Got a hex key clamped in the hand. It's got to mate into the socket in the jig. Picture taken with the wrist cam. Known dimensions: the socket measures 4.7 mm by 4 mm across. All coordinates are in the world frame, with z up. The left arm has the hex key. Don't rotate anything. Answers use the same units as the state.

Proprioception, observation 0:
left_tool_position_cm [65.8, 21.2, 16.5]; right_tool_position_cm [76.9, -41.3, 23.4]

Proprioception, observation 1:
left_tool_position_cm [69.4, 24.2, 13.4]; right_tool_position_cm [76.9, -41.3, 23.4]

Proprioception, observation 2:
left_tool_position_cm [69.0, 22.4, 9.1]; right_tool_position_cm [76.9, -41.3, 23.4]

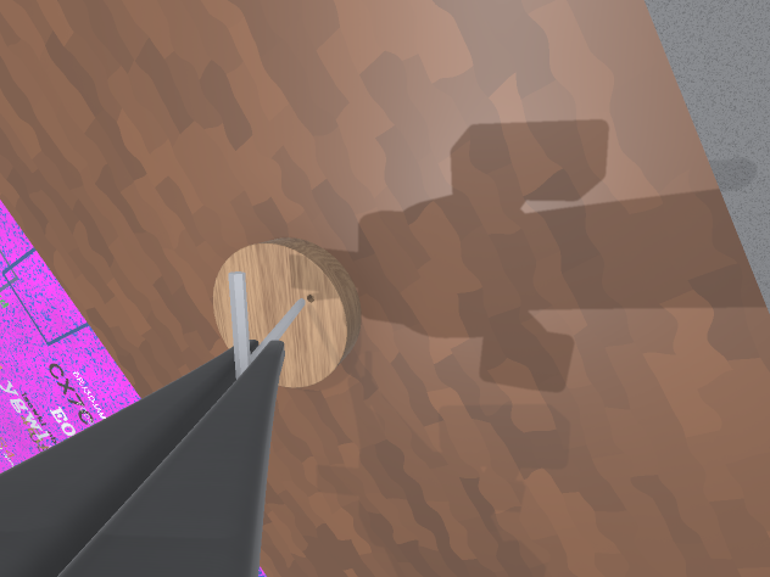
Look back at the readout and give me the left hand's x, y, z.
[69.0, 22.4, 9.1]

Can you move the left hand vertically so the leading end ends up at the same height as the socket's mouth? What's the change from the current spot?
[0.0, 0.0, -0.8]

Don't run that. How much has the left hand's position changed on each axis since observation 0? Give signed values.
[3.2, 1.2, -7.4]
